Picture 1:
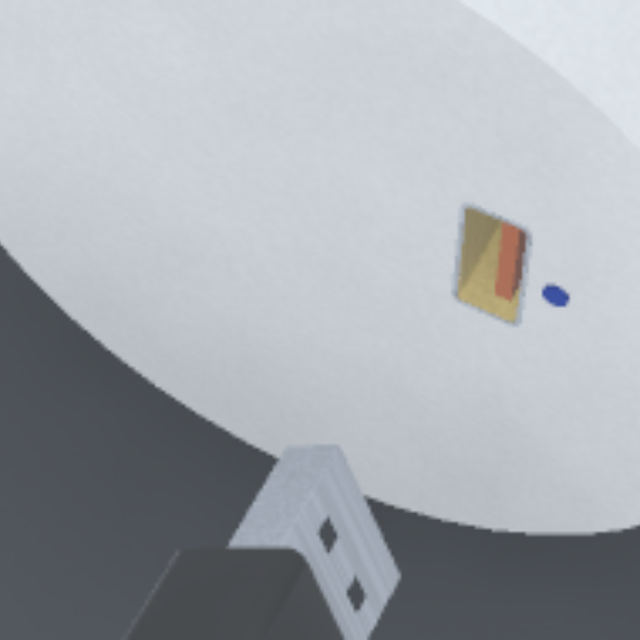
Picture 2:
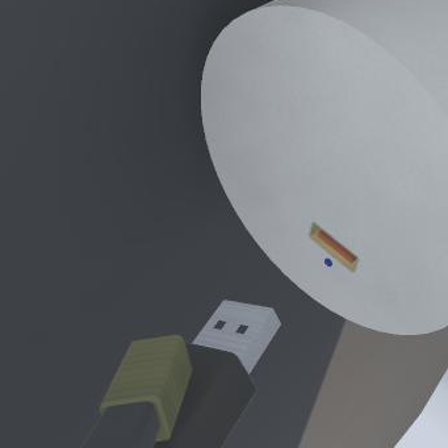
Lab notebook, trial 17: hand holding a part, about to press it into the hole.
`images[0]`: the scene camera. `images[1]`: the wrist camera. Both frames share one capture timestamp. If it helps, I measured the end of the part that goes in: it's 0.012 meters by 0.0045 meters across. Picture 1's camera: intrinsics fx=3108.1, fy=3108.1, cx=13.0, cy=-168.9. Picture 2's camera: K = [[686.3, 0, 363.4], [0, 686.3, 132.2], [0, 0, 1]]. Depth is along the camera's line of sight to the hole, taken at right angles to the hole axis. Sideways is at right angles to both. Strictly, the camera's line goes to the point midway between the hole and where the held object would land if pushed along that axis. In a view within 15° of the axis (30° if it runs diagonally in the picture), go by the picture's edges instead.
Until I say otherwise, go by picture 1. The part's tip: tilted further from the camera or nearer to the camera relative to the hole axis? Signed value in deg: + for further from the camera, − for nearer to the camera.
14
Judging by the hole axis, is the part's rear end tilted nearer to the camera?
Yes
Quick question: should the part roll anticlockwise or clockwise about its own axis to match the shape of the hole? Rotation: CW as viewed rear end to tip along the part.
Clockwise
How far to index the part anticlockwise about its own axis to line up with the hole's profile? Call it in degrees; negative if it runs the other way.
-31
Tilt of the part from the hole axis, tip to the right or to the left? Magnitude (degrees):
0°
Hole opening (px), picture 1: (491, 265)
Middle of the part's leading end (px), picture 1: (344, 510)
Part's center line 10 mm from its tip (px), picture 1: (290, 608)
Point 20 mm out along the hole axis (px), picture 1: (373, 475)
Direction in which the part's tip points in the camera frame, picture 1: [0.45, -0.50, 0.74]
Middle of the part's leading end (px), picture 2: (252, 311)
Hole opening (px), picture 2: (333, 247)
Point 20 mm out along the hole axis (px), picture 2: (266, 304)
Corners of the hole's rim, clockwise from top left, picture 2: (313, 222), (358, 258), (353, 271), (309, 236)
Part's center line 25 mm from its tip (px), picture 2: (170, 430)
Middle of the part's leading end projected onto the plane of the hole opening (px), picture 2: (332, 243)
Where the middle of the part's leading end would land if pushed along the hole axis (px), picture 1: (482, 265)
